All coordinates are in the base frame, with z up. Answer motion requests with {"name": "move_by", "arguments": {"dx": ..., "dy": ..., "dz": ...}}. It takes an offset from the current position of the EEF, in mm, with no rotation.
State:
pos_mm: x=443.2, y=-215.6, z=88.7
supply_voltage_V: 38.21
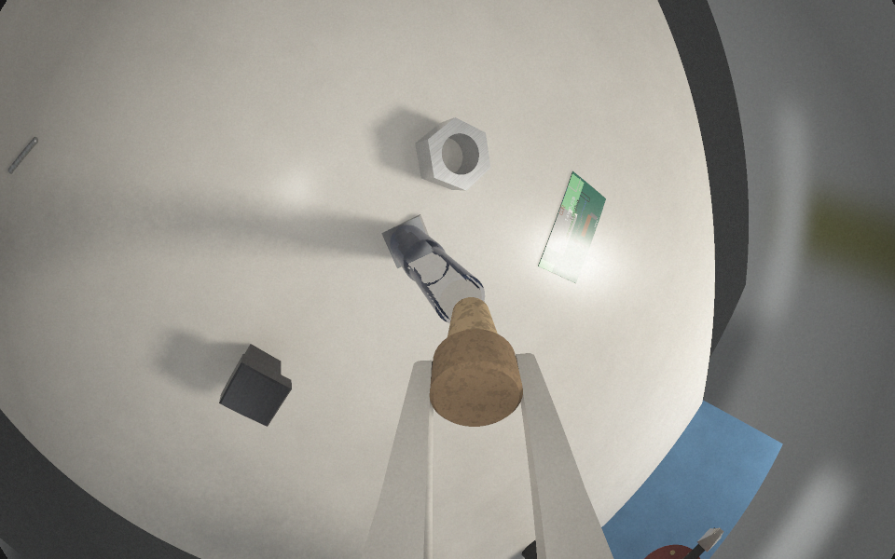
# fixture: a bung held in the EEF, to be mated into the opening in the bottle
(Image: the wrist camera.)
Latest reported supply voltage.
38.21 V

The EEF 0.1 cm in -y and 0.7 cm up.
{"name": "move_by", "arguments": {"dx": 0.0, "dy": -1.0, "dz": 7.0}}
